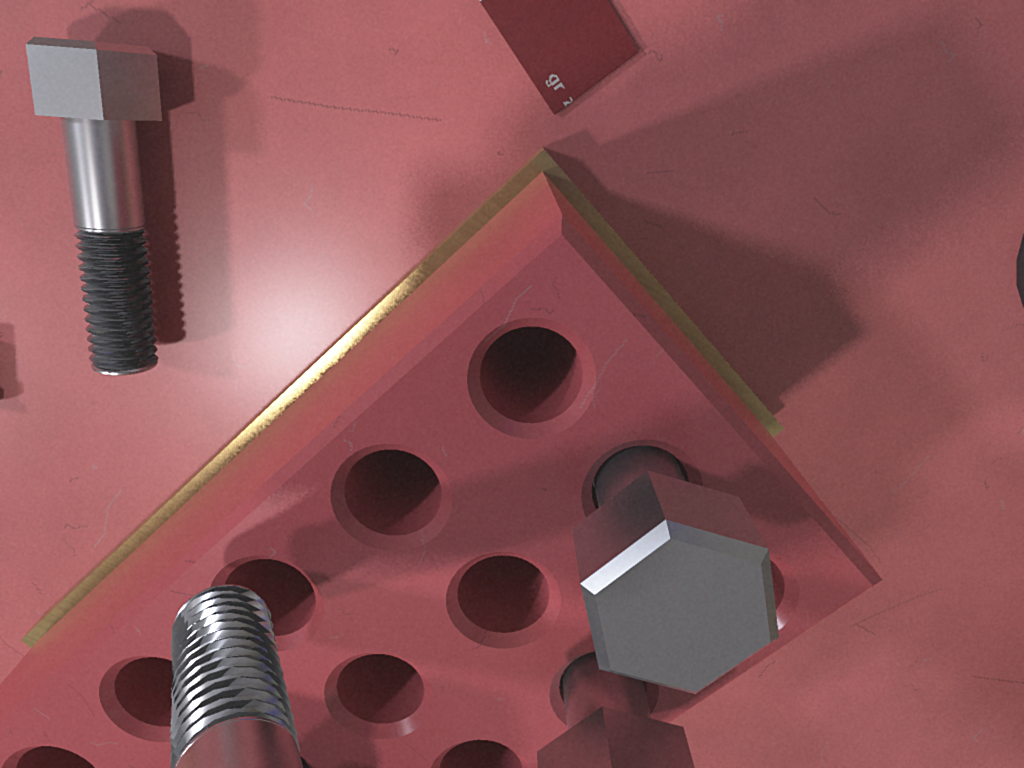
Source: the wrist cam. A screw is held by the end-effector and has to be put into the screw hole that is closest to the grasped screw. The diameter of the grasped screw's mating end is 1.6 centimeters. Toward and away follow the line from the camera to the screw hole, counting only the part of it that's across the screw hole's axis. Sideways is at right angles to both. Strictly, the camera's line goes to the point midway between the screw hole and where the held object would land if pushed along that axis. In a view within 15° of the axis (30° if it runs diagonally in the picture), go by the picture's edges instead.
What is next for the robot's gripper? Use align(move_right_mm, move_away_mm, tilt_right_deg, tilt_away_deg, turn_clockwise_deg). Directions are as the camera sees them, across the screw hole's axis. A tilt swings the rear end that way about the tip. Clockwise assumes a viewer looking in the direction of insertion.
align(5.4, 1.7, -17, 15, 0)
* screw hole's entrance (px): (266, 604)
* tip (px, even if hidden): (222, 624)
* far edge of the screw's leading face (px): (206, 662)
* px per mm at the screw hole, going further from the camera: 4.5
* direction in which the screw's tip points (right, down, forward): [-0.38, -0.25, 0.89]
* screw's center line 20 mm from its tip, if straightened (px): (174, 713)
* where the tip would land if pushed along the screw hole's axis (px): (242, 586)
